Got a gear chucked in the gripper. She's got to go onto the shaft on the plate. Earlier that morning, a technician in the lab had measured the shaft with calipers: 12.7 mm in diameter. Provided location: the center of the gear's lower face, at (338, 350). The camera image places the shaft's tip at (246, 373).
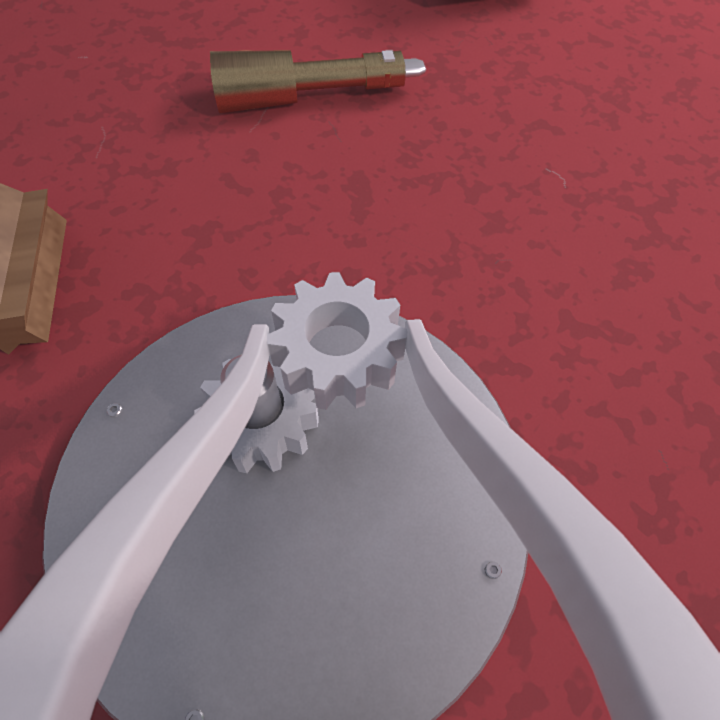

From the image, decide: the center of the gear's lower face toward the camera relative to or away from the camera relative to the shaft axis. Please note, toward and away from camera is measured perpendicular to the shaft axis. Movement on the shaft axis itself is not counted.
Away

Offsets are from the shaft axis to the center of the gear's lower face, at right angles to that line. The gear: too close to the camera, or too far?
Too far

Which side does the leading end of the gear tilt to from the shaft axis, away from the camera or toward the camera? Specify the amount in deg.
0°
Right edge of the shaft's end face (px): (266, 369)
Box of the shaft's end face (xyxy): [225, 355, 267, 391]
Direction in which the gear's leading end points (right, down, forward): [-0.03, 0.50, 0.87]
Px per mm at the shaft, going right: 4.3
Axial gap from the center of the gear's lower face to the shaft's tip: 0.15 cm
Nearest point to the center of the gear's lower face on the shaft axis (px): (245, 370)
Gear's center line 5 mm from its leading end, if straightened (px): (337, 339)
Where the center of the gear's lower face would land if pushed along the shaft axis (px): (338, 353)
